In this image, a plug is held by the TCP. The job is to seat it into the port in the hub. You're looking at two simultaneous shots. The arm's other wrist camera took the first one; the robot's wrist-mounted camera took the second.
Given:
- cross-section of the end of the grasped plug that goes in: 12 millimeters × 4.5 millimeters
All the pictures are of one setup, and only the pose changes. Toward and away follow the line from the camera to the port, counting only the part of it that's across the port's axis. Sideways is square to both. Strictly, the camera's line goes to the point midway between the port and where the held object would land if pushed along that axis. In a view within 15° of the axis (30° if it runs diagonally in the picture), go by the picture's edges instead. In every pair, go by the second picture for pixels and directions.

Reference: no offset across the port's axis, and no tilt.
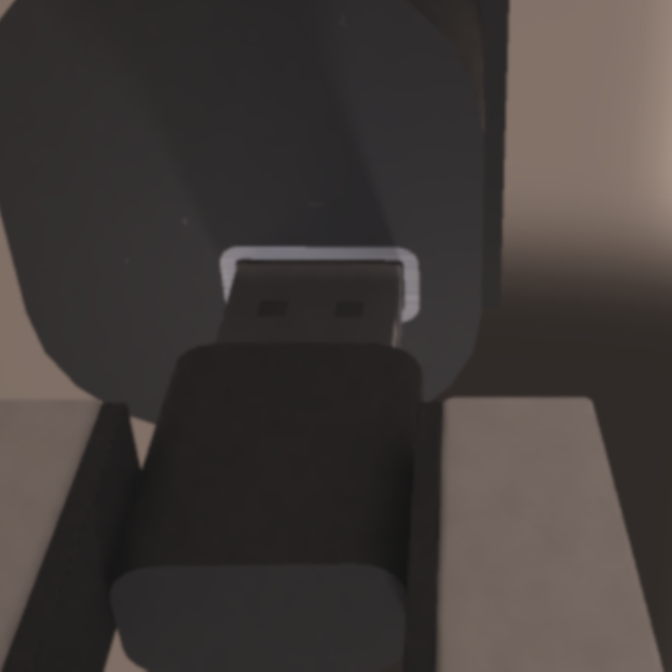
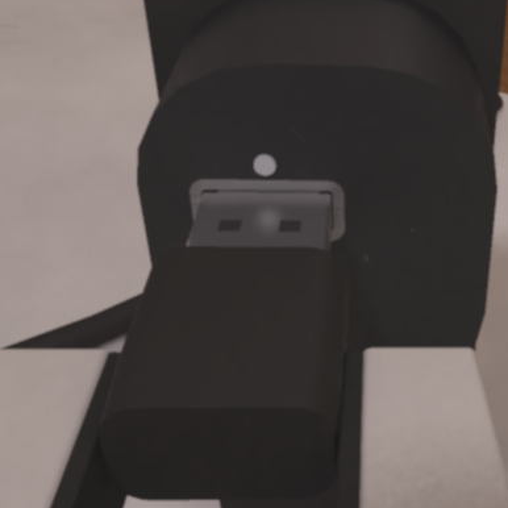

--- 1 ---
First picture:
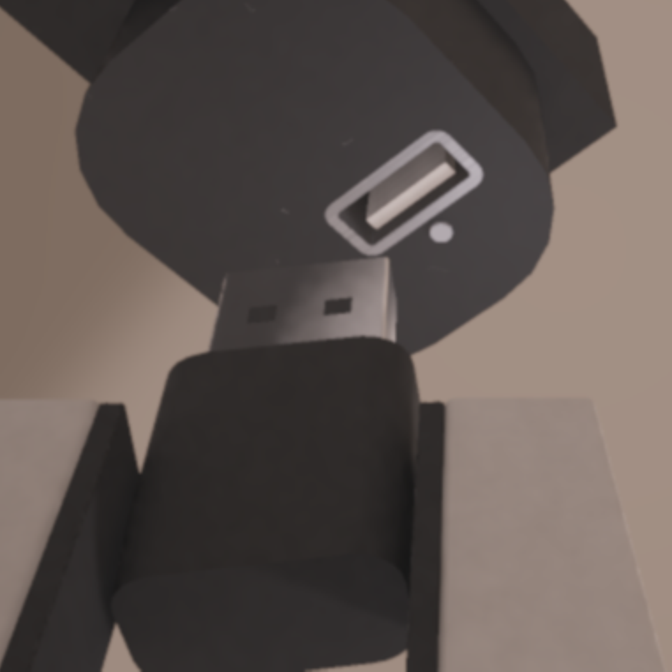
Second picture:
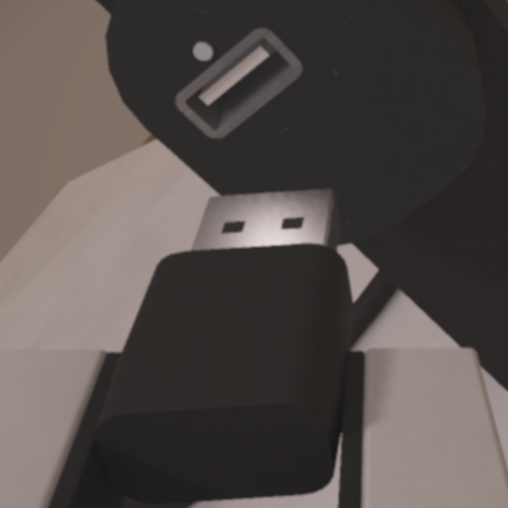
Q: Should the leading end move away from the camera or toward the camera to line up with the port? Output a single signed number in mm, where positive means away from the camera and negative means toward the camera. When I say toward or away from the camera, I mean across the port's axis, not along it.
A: -2.2
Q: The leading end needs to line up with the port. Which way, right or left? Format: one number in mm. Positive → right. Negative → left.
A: -7.0
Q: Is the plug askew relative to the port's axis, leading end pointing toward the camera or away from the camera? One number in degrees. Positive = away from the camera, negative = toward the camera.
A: -1

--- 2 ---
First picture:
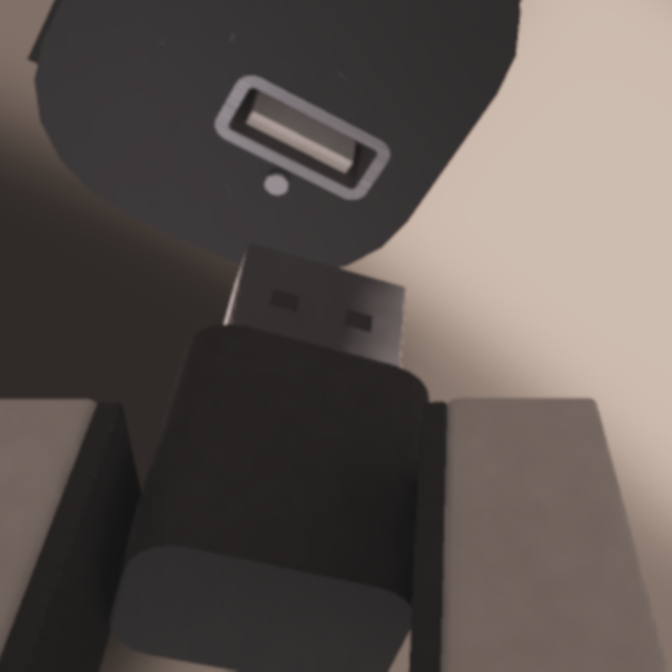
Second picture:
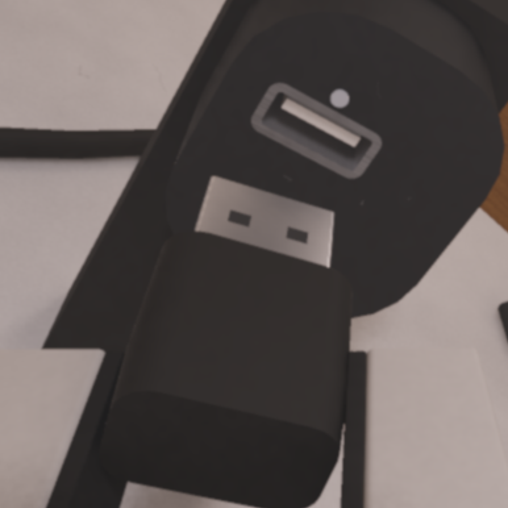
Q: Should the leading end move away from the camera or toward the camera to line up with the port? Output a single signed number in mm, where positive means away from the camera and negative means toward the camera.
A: 0.9
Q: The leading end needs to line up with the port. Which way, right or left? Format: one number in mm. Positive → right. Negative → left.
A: 3.6
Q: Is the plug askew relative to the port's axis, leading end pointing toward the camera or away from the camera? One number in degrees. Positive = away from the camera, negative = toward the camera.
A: 0
